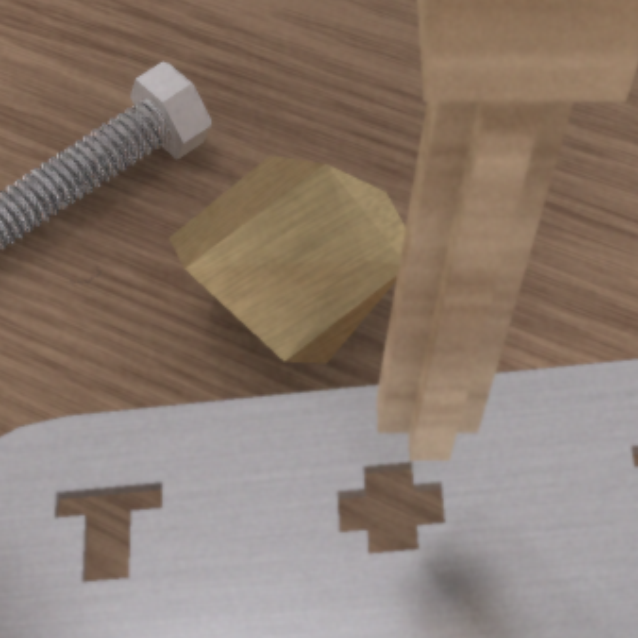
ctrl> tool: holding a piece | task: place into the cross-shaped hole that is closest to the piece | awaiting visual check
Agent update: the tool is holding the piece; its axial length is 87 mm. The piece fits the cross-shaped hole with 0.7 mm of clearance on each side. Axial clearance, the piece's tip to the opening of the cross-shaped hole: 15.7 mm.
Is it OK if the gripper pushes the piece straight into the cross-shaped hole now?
No. Swing the piece's back end 9 degrees left and 10 degrees away from the camera, pivoting on its tip. Move the piece 5 mm left. Then push it straight in.
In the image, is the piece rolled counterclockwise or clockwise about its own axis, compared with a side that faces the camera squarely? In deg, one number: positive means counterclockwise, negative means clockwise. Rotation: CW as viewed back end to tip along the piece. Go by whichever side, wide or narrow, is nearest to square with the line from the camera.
14
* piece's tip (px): (426, 418)
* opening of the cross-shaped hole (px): (390, 507)
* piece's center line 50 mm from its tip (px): (495, 115)
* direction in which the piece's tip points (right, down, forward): [0.00, 0.46, 0.89]
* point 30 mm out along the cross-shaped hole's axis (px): (363, 331)
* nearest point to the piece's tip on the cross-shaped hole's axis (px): (377, 421)
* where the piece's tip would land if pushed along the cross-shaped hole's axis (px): (436, 504)
